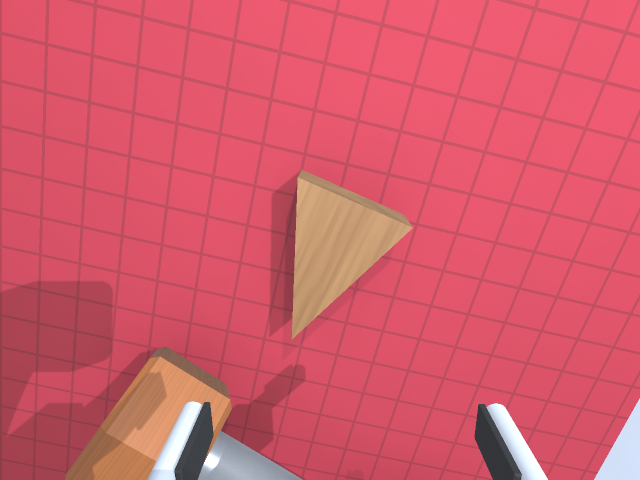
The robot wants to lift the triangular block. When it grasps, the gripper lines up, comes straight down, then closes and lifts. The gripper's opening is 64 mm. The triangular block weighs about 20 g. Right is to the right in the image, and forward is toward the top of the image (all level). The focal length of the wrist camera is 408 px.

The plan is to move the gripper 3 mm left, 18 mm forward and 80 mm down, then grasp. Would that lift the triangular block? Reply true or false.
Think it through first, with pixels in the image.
Open fingertips: (254, 247) and (408, 246)
Their height above the table: 12 mm
Way in: clear.
The fingers overlap it by 10 mm from their tips.
Width at the pads: 34 mm
Once gripped, the pads press on it about 20° from head-on.
Weight: about 20 g
Center of mass: (332, 243), 4 mm horizontally from the middle of where it's gripped
The pads can hold that.
Answer: true

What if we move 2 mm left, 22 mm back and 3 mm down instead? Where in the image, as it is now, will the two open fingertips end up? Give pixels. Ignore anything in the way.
(214, 476) and (454, 479)

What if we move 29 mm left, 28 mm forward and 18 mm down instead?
(117, 280) and (355, 280)

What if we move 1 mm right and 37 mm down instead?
(246, 339) and (441, 339)

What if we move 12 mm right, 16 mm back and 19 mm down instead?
(272, 419) and (487, 420)
